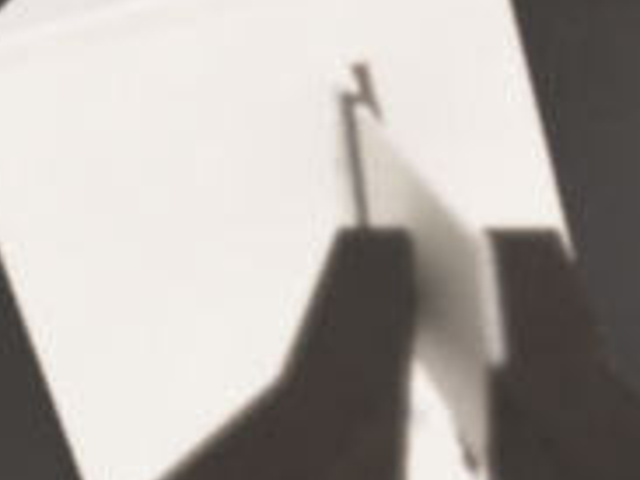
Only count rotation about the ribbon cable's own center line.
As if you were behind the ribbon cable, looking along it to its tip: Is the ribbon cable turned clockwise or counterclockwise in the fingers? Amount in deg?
7° counterclockwise
